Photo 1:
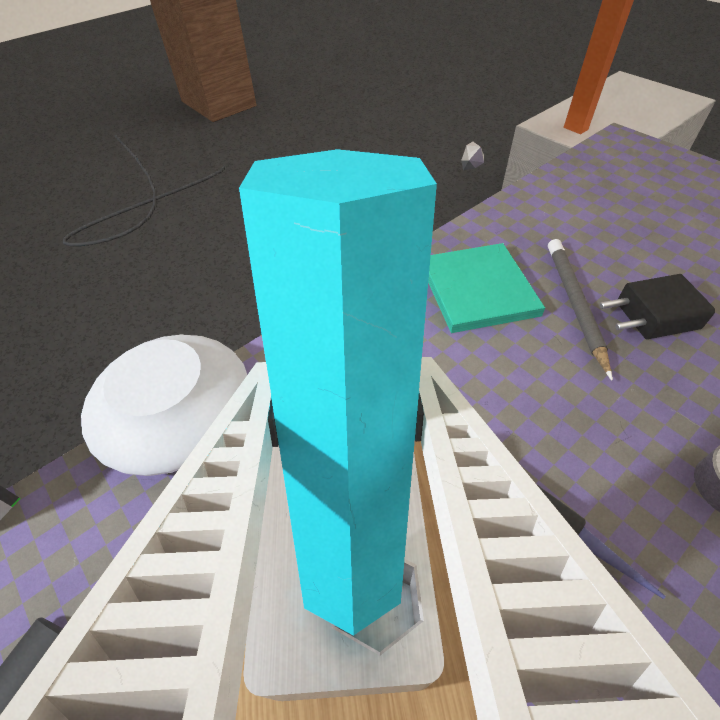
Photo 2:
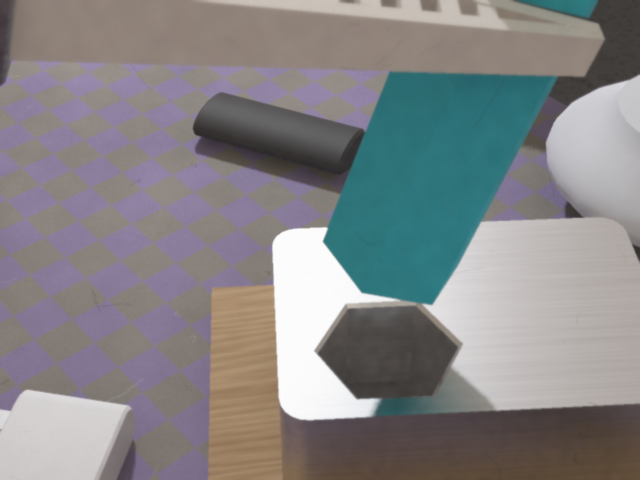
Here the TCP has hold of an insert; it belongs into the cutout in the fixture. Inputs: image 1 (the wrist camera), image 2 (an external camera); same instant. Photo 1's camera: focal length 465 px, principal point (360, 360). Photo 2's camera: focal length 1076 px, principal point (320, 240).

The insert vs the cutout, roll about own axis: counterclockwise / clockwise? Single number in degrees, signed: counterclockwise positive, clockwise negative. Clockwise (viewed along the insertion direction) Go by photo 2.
0
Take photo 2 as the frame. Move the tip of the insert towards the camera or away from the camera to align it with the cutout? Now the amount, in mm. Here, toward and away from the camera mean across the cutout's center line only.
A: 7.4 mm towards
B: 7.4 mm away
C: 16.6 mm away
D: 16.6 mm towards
A
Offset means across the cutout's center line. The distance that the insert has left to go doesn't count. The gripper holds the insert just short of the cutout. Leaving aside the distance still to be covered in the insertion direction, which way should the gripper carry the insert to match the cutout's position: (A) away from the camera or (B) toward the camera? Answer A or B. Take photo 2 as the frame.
B
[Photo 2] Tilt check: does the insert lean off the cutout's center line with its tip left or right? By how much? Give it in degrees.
Left, 16 degrees
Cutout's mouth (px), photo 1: (375, 595)
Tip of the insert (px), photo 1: (351, 578)
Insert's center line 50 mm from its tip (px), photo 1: (348, 472)
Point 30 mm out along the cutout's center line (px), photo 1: (374, 573)
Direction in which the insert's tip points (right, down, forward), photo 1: [0.01, 0.81, 0.58]
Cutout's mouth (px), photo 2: (388, 347)
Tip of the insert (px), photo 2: (390, 254)
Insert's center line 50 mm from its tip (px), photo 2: (470, 82)
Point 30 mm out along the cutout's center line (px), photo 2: (394, 255)
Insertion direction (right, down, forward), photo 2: [0.00, 0.75, 0.66]
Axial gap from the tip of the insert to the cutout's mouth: 23.8 mm
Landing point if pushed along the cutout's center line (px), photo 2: (386, 325)
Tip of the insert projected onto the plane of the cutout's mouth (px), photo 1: (354, 595)
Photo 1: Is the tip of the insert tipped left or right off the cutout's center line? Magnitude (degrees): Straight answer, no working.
Left, 1 degree
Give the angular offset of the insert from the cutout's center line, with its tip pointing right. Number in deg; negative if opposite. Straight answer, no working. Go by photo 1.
-1
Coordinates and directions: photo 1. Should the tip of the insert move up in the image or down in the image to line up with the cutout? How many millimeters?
Up, 0.1 mm
